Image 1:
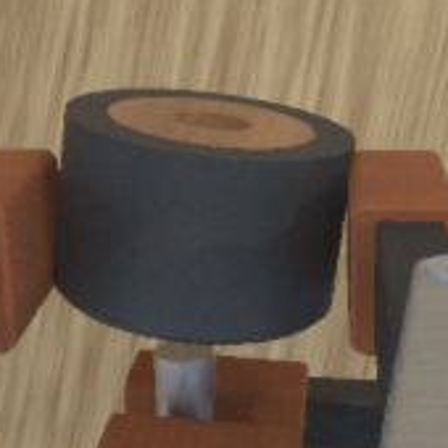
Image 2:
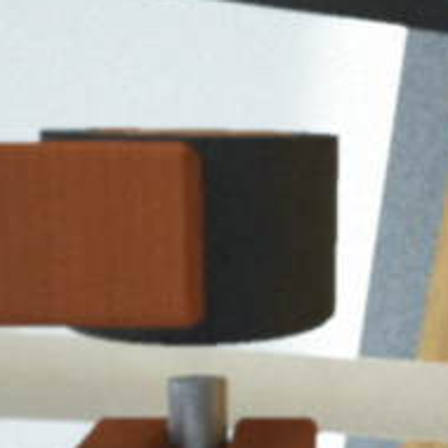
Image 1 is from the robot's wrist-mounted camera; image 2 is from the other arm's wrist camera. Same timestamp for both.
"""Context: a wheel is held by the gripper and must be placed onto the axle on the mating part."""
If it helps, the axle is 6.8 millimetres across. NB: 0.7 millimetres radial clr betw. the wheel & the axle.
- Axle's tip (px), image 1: (184, 349)
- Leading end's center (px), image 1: (194, 290)
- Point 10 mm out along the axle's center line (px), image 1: (180, 267)
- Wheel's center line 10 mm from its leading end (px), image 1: (203, 206)
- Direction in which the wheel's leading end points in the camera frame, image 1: [-0.14, 0.95, 0.28]
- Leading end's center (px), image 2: (198, 316)
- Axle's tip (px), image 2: (197, 378)
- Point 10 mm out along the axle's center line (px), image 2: (194, 290)
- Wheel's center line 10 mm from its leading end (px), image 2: (195, 225)
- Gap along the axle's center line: 7.1 mm
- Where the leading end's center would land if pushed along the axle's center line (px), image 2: (199, 380)
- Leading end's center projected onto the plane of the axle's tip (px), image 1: (196, 347)

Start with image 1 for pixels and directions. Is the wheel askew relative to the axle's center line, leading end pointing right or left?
Left

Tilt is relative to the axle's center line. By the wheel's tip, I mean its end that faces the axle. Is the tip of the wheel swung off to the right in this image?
No.
